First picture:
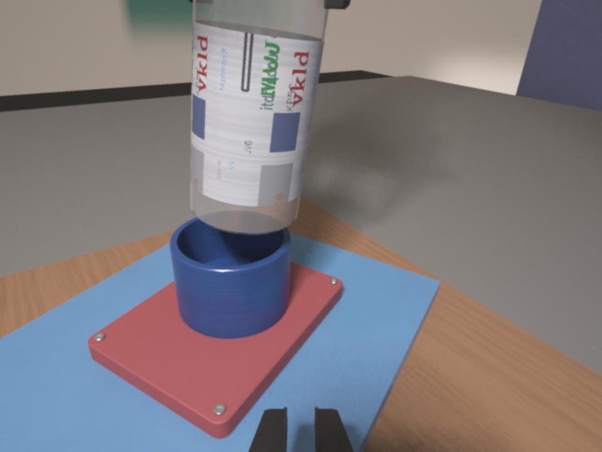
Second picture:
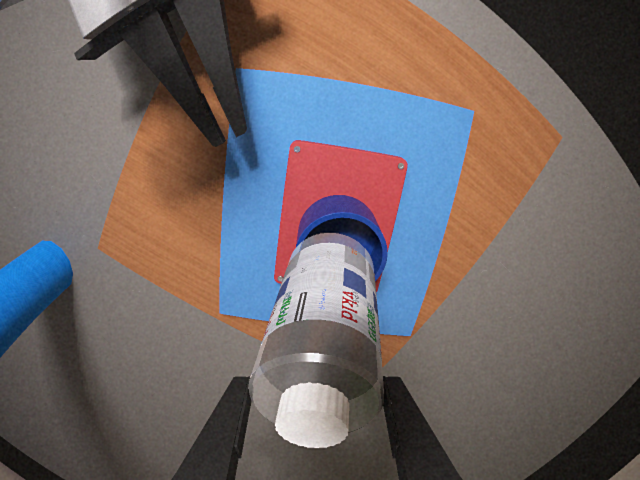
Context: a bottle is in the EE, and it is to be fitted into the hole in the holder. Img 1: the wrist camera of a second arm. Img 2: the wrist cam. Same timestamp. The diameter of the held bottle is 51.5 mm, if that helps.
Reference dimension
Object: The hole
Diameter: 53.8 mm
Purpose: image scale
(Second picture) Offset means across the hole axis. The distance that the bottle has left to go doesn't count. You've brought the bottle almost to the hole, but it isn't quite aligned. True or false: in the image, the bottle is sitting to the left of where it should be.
True
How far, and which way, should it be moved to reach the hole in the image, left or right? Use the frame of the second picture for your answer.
7.6 mm right
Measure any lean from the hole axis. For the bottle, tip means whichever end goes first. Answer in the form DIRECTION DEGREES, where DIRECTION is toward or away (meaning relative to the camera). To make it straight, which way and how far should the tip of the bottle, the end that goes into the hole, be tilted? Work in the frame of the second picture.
away 2.0
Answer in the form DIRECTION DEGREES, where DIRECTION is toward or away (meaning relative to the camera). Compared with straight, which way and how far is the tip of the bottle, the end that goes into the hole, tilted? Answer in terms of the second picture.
toward 2.0
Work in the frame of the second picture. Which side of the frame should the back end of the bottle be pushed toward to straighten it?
Right
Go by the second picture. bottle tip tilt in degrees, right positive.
5.7
